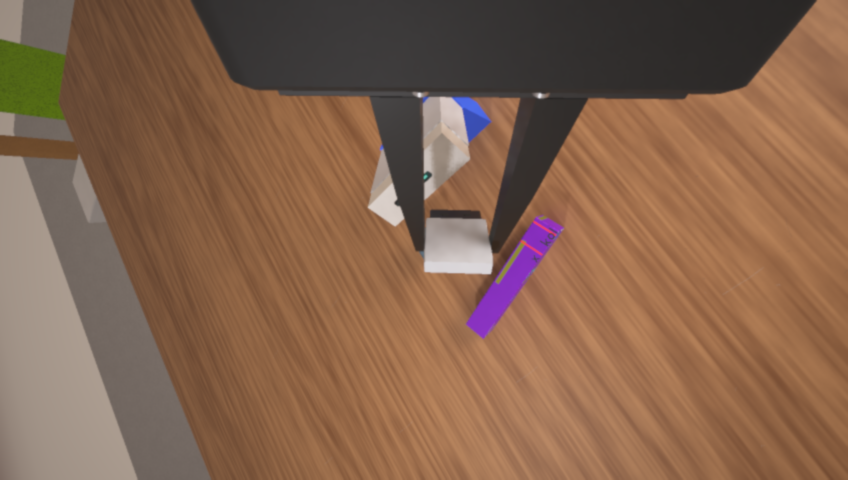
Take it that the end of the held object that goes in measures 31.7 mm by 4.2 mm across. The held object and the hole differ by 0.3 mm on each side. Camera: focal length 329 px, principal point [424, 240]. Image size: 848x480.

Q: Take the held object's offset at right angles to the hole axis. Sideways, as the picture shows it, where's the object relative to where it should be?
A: Too far right
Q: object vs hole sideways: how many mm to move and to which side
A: 26 mm, left
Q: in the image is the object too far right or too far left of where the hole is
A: too far right
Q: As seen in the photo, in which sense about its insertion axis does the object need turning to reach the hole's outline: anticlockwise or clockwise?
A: anticlockwise
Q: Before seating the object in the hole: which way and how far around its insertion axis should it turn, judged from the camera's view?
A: counterclockwise 47°
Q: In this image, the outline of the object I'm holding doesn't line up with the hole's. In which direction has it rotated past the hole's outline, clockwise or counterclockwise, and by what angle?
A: Clockwise, 47°.
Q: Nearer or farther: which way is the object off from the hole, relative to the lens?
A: Farther
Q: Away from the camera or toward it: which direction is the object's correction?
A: Toward the camera.
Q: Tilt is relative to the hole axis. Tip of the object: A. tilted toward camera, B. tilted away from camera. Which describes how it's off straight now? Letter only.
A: B
